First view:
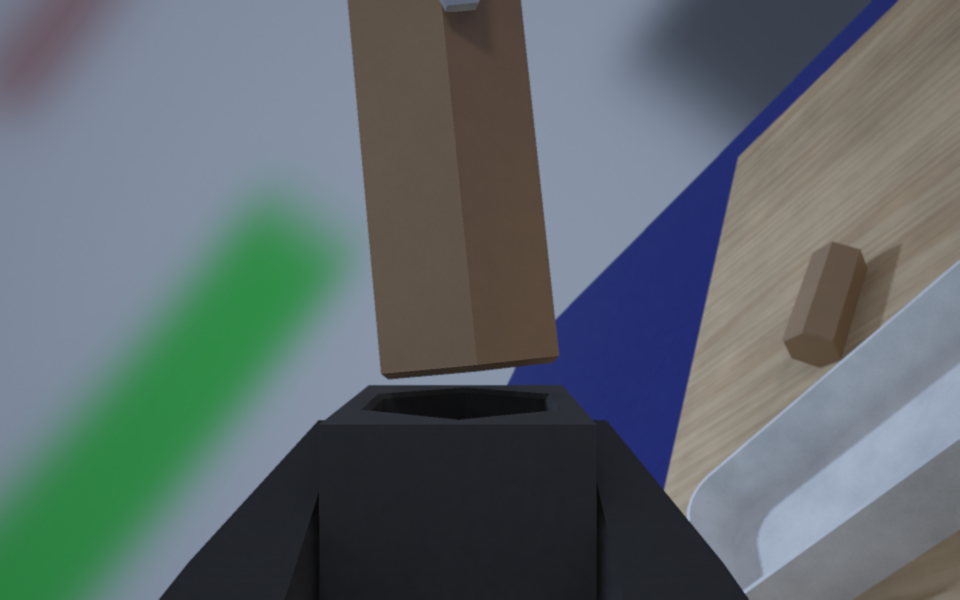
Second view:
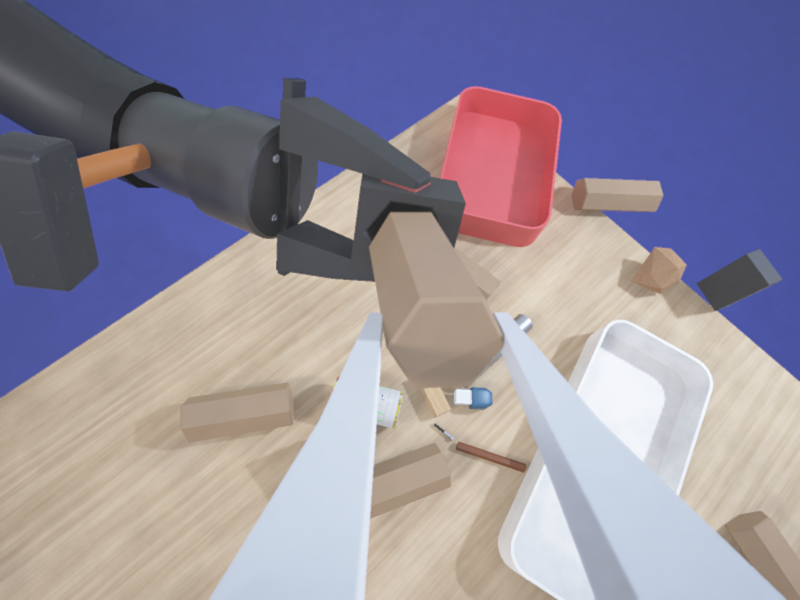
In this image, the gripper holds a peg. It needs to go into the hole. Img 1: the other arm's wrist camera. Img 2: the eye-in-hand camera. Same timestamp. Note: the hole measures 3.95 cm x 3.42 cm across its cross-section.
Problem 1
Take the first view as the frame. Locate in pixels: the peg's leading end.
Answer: [466, 370]
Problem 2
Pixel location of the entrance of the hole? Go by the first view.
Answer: [462, 401]
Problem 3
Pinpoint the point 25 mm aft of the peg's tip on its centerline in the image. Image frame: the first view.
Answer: [454, 246]
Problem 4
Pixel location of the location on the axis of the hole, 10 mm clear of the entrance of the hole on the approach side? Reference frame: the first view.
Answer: [462, 350]
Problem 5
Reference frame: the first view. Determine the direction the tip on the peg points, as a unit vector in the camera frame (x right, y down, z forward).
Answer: [0.10, 0.99, -0.07]
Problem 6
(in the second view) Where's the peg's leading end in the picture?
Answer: [408, 245]
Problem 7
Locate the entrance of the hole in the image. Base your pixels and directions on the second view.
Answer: [405, 238]
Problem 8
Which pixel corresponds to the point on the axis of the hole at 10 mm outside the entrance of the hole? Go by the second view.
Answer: [406, 247]
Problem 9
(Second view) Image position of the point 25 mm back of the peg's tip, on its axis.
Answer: [416, 265]
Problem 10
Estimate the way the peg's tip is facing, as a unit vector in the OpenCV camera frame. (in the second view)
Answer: [-0.12, -0.46, 0.88]
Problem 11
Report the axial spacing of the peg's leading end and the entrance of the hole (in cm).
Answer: 0.58 cm
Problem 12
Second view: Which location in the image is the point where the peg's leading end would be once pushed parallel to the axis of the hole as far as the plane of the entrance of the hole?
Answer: [408, 240]
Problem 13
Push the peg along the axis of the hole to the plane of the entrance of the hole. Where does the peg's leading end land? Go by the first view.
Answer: [466, 399]
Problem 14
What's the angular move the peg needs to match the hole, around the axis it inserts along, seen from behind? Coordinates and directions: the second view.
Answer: 7 degrees clockwise
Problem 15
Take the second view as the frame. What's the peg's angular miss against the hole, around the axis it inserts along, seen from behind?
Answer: 7 degrees counterclockwise
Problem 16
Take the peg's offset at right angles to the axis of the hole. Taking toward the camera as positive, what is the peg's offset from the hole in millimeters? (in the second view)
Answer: -1.3 mm
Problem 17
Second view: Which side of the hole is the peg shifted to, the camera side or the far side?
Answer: The far side, 1.3 mm.
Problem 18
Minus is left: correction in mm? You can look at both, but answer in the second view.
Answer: -1.4 mm
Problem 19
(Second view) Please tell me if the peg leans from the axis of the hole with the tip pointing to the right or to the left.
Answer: left
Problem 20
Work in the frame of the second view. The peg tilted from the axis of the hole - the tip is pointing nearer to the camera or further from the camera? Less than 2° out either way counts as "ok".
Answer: further
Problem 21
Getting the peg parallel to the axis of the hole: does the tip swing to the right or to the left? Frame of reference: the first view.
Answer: left
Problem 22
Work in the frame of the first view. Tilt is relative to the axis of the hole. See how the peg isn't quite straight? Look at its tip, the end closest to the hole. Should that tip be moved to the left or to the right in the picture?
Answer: Left
